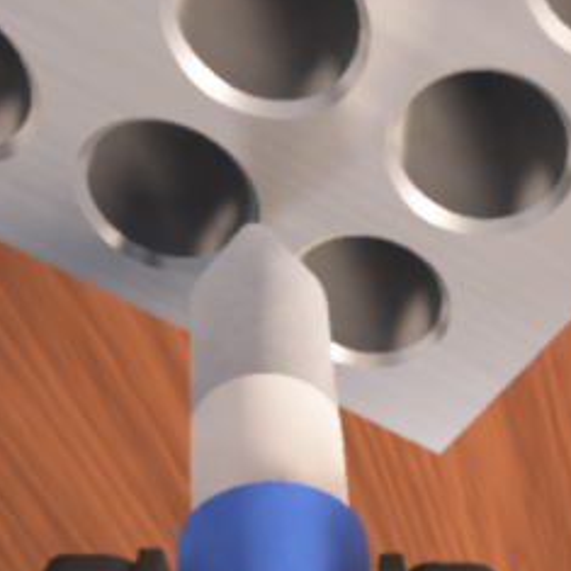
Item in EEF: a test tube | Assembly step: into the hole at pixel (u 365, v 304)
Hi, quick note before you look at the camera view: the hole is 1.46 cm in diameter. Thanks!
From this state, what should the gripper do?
Tilt the test tube's rear end 9.5° to the left and 8.3° away from the viewer, pivoting on its tip. Move the test tube 11.0 mm to the right and 6.7 mm away from the viewer. Then push it straight in.

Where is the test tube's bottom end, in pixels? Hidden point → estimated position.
(254, 237)

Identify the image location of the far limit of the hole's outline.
(352, 358)

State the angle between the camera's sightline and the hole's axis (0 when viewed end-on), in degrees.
43.4°

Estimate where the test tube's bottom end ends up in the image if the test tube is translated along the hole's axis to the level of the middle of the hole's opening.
(257, 221)

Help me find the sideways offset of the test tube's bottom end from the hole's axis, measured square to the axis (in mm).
12.9 mm
